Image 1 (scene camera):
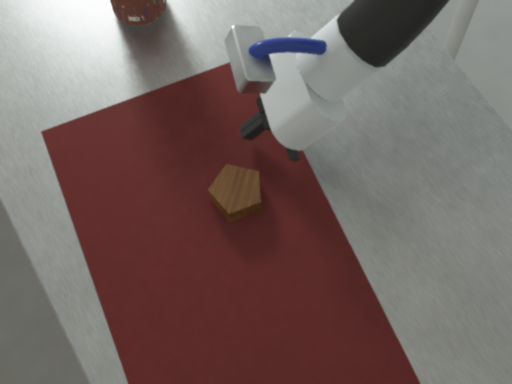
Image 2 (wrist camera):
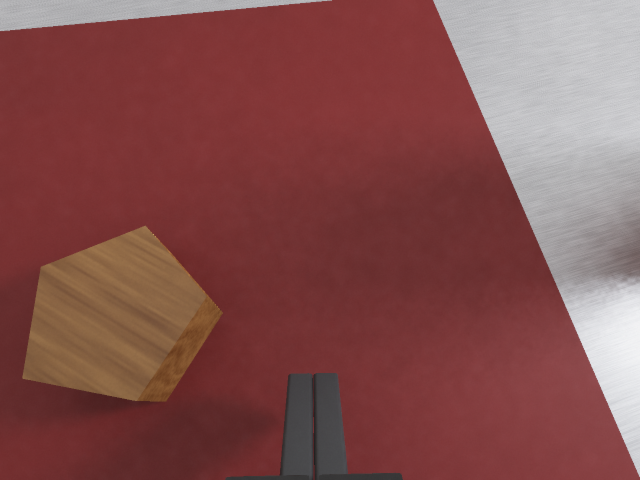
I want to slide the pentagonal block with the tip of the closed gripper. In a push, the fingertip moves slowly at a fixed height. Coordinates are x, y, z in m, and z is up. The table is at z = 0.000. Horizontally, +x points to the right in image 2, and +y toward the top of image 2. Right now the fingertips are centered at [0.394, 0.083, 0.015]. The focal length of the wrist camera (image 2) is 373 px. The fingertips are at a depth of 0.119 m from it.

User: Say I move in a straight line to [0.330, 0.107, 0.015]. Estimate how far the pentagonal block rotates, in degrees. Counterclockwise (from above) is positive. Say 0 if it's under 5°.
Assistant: 0

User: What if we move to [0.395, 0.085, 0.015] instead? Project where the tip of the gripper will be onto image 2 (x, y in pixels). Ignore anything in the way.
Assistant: [314, 381]

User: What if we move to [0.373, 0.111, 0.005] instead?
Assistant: [257, 309]

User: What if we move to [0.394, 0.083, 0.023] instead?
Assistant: [313, 389]

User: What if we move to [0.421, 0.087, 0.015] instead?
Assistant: [396, 375]
